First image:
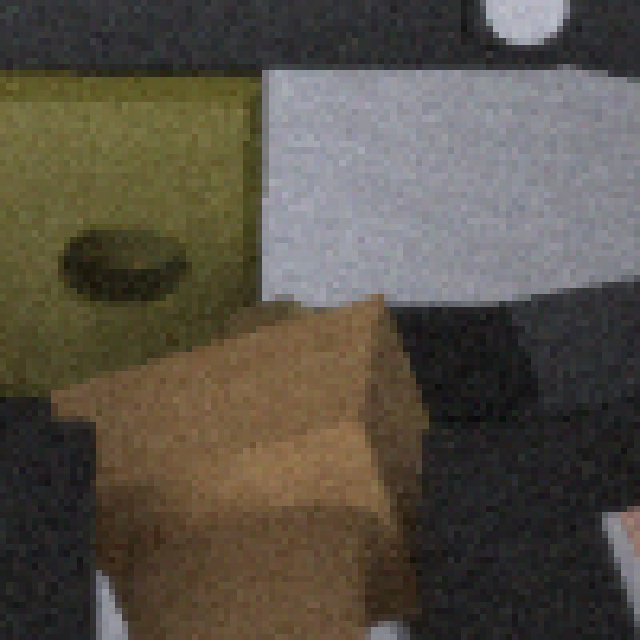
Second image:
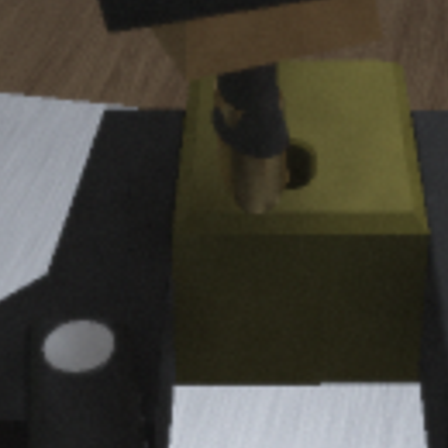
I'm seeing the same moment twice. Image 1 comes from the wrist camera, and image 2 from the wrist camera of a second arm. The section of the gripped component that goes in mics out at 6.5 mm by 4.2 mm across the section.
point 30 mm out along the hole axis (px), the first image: (105, 509)

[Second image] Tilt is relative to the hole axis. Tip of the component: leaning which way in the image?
Right

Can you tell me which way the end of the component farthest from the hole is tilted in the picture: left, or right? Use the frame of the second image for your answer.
Left

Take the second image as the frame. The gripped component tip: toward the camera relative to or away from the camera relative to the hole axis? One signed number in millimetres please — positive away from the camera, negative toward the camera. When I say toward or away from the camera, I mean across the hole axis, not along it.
-8.2

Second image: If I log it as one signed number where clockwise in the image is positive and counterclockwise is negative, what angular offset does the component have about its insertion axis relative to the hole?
-20.4°
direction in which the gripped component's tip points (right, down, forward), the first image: [-0.01, -0.39, 0.92]
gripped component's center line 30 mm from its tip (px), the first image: (248, 615)
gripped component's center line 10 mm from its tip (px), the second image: (247, 75)
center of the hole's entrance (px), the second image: (284, 162)
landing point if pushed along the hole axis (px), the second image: (253, 225)
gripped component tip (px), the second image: (254, 196)
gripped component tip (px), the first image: (270, 326)
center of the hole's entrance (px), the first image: (124, 268)
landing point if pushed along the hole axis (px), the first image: (269, 308)

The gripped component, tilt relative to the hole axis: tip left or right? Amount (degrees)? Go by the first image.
right, 3.1 degrees

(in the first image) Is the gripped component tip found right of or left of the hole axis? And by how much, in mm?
right, 8.1 mm

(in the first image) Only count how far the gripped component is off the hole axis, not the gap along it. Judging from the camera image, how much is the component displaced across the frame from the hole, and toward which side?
8.1 mm toward the right
